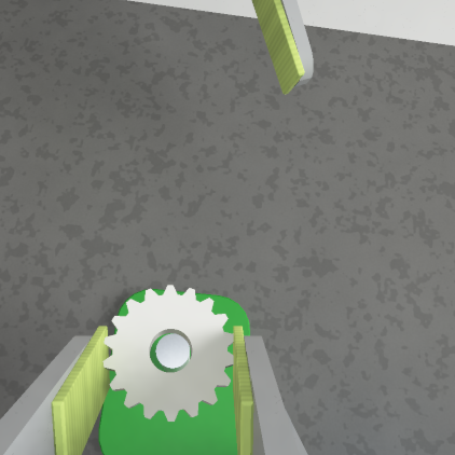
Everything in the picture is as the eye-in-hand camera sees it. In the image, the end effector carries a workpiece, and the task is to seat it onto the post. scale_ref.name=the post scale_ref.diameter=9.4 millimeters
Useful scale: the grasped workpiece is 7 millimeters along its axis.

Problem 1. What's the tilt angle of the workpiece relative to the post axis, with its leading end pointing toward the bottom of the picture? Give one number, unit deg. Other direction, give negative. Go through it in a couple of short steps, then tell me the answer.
Leading end at (170, 353)
10 mm back along its center line: (170, 348)
If it were straight, that would be at (168, 349)
The difference has a component of 0.1 px toward the top of the picture
At about 4.33 px/mm, that's 0.1 / 4.33 = 0.0 mm
Its rear end leans asin(0.0 / 10) = 0° that way
Final answer: 0
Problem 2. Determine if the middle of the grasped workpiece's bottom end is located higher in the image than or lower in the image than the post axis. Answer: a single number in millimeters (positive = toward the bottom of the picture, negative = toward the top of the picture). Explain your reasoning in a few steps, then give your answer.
Leading end at (170, 353), post at (172, 350)
Gap along the axis ≈ 10.8 mm
Pushed straight on, it lands at (171, 358)
Its miss has a component of 7.6 px toward the bottom of the picture
Scale that way ≈ 3.7 px/mm
Offset = 7.6 / 3.7 = 2.1 mm
Final answer: 2.1
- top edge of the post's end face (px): (173, 333)
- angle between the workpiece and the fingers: 32°
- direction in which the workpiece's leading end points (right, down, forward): [-0.09, 0.34, 0.94]
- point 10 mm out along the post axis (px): (171, 346)
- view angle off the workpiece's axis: 6°
